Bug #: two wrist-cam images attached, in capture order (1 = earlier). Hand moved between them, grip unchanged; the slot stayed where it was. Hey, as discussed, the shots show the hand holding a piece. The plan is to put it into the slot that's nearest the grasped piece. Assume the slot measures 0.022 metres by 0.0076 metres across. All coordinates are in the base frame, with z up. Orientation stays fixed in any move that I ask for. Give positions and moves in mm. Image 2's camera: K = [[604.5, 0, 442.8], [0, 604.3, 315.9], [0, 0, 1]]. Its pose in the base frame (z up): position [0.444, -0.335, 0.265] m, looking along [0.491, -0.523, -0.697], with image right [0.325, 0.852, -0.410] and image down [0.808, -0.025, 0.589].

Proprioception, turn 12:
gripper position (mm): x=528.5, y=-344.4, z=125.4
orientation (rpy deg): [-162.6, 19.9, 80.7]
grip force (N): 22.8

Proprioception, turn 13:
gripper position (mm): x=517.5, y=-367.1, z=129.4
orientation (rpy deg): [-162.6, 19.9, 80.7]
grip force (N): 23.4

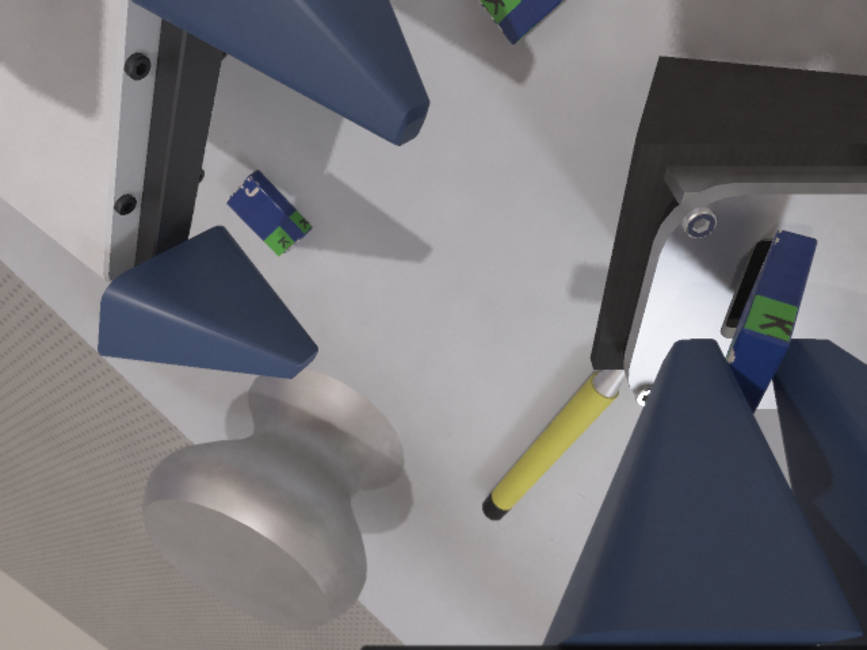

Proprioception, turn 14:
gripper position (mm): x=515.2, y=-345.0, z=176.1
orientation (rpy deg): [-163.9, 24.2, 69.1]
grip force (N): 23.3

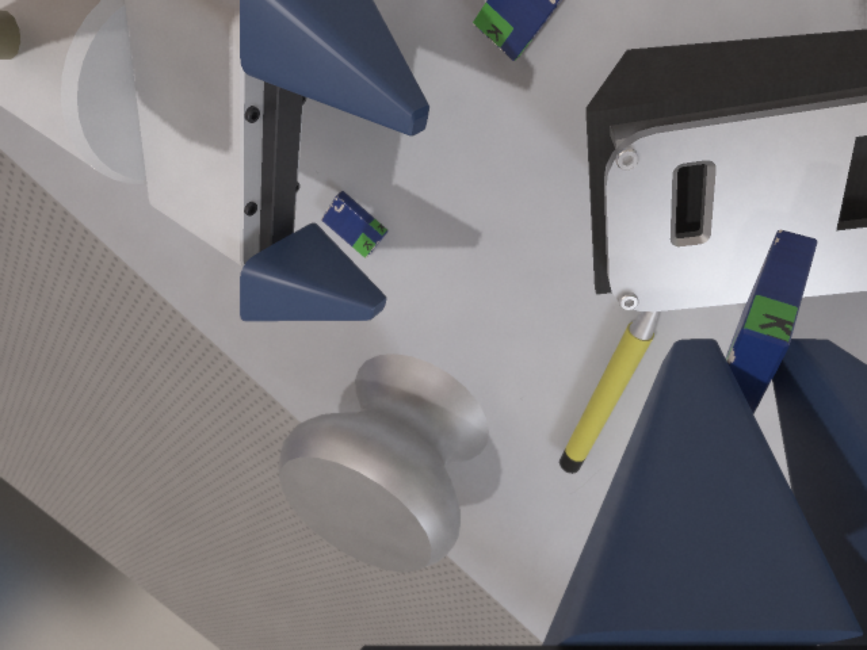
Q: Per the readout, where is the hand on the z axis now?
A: 176.1

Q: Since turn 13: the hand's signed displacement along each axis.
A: x=-2.3, y=22.1, z=46.7
